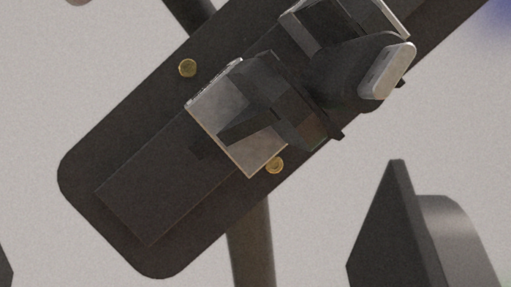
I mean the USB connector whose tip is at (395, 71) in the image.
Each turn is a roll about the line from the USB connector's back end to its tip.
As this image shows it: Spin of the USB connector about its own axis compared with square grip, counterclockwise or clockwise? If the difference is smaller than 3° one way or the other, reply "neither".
Counterclockwise
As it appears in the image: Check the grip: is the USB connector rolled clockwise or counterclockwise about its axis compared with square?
Counterclockwise
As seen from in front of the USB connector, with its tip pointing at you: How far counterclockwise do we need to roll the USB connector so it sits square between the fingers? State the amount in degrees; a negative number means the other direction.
-15.9
